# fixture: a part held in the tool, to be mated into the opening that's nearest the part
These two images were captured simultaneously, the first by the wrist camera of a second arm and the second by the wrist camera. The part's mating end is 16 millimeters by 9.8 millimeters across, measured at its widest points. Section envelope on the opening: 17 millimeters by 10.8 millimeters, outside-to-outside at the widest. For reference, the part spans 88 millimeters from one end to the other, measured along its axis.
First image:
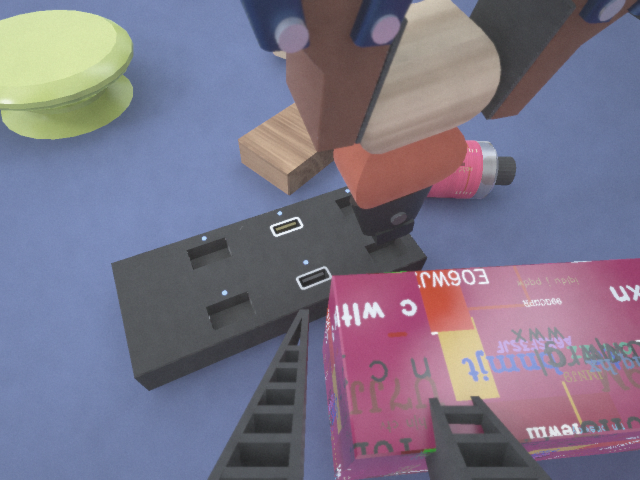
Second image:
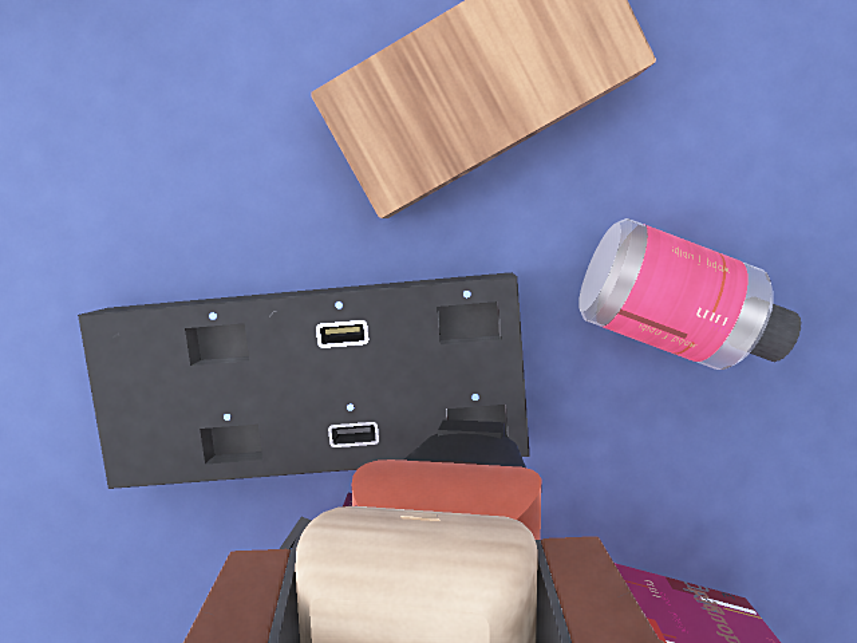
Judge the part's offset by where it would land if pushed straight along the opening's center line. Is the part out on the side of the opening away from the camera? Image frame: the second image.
No
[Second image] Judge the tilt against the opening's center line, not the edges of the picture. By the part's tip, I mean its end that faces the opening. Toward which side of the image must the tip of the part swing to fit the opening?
Left
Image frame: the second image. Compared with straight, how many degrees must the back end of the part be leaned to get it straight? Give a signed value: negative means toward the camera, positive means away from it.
-2°
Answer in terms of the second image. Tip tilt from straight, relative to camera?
2° toward the camera.
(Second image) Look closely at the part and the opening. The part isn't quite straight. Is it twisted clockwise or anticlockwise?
clockwise
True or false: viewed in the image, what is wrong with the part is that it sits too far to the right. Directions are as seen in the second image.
False
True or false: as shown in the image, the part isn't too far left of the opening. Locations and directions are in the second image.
False
